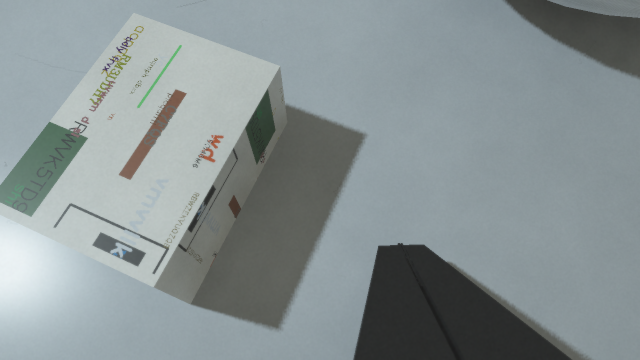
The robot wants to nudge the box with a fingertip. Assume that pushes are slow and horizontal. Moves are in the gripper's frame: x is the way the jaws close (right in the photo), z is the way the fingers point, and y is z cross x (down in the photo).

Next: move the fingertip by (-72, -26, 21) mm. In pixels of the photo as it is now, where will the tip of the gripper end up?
(196, 176)

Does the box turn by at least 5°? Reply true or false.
false
